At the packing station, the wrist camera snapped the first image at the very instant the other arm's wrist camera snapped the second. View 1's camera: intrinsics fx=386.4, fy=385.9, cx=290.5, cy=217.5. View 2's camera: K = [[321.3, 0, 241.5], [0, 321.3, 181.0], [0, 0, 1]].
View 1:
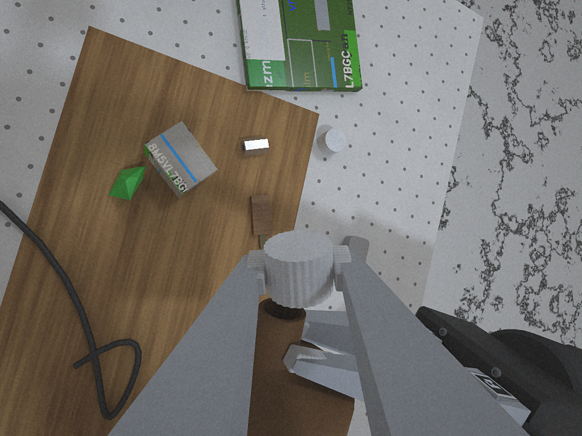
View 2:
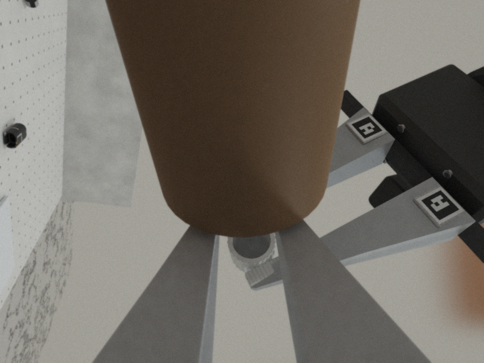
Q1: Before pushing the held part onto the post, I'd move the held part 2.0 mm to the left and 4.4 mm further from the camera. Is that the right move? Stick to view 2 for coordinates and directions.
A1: Not yet. Tilt the held part's rear end 16° nearer to the camera, pivoting on its leading end. Then make that move, and push it straight on.
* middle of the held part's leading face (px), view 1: (300, 288)
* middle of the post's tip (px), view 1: (282, 309)
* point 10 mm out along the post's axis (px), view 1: (287, 284)
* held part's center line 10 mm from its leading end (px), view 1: (299, 264)
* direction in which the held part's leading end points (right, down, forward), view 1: [0.06, 0.92, 0.40]
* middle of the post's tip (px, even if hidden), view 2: (246, 220)
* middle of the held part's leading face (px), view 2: (251, 239)
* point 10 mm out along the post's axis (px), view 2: (247, 233)
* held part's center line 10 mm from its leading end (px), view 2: (252, 246)
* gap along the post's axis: 9.2 mm
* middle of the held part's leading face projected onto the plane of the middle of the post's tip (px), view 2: (250, 227)
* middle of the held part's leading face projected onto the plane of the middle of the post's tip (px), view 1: (295, 311)

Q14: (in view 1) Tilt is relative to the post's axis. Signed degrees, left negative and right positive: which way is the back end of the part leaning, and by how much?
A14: -13°

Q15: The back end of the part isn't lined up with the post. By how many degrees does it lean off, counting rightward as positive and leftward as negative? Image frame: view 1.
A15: -13°
